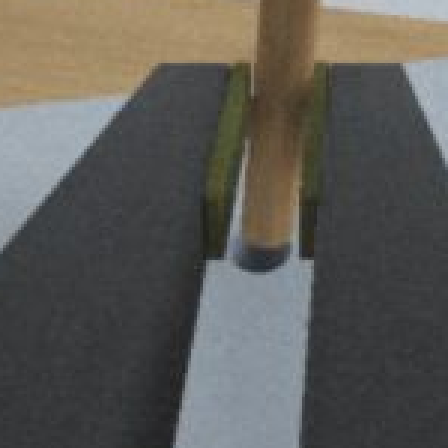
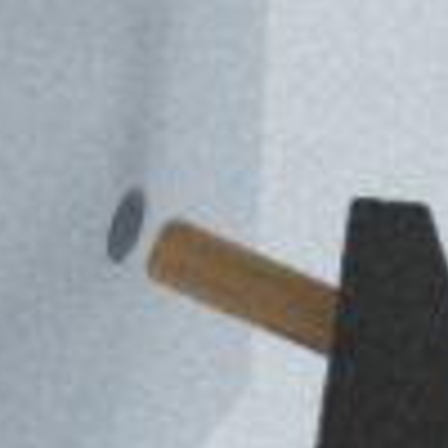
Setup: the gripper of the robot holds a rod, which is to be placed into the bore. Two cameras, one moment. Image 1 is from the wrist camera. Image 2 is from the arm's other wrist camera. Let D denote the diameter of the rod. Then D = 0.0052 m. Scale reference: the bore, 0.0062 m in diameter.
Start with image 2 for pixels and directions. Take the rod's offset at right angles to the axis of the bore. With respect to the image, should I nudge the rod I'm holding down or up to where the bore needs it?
up
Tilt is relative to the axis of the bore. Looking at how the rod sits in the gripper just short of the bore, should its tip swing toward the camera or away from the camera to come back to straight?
Its tip should swing 4° away from the camera.
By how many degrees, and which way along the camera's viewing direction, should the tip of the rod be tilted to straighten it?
4° away from the camera
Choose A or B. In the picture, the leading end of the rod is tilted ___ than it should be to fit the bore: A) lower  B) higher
B
